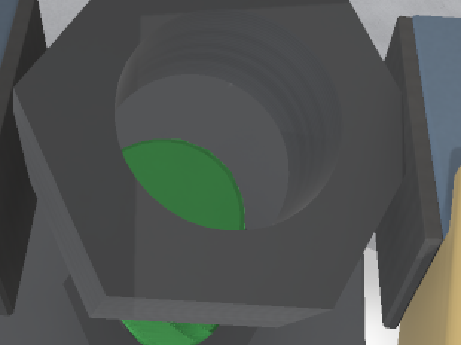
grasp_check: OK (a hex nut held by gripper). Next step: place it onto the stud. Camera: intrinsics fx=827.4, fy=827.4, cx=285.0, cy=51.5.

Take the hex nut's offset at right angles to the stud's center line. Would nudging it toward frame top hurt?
Yes
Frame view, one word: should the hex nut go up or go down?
down
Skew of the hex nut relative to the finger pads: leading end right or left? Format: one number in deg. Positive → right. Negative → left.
-11
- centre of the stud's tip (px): [160, 218]
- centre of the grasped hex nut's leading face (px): [196, 164]
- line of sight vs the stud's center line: 13 degrees
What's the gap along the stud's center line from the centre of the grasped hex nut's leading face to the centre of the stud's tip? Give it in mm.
Can't tell exactly from nearly end-on: about 8 to 21 mm. A look from the side would settle it.
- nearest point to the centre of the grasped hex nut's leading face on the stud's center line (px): [156, 199]
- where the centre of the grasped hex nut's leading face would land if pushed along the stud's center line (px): [196, 186]
